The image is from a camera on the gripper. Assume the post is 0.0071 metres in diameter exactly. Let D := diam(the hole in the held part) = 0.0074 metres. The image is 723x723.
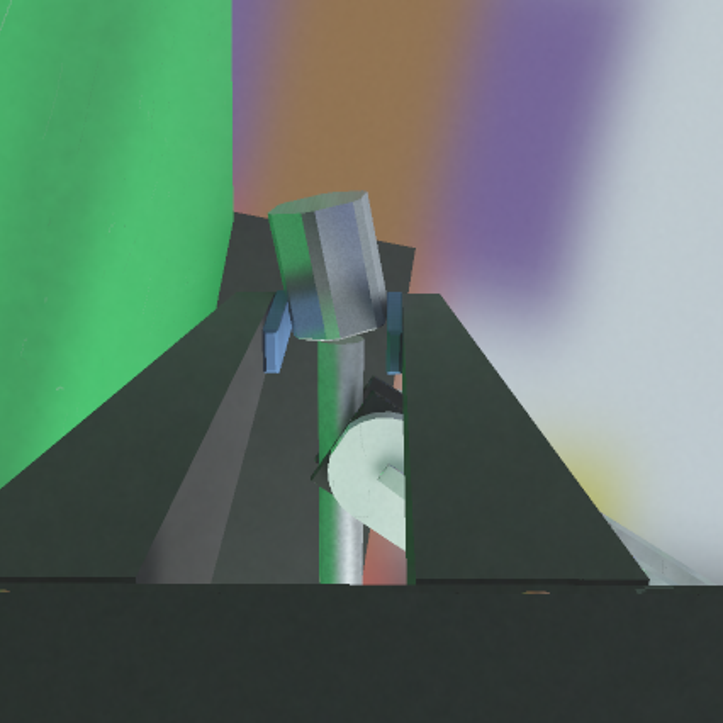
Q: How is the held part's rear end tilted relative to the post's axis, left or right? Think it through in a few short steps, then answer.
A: Leading end at (342, 325)
10 mm back along its center line: (329, 261)
If it were straight, that would be at (342, 260)
The difference has a component of 12.8 px left
At about 6.74 px/mm, that's 12.8 / 6.74 = 1.9 mm
Its rear end leans asin(1.9 / 10) = 11° that way, so its leading end points right
=> Left
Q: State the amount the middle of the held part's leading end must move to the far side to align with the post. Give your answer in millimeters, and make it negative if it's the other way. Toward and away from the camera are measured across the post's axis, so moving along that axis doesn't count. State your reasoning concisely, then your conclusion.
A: Leading end at (342, 325), post at (340, 338)
Gap along the axis ≈ 3.0 mm
Pushed straight on, it lands at (342, 345)
Its miss has a component of 6.2 px to the near side
Scale that way ≈ 1.53 px/mm
Offset = 6.2 / 1.53 = 4.1 mm
=> +4.1
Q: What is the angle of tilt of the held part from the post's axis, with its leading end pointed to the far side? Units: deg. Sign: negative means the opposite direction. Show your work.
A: If it were straight, the held part would be seen about 77° from end-on
It's seen about 74° from end-on
Its rear end leans 77 - 74 = 3° to the near side, so its leading end points to the far side
=> +3
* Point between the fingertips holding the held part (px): (339, 310)
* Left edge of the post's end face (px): (318, 338)
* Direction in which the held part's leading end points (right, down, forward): [0.17, 0.94, 0.30]
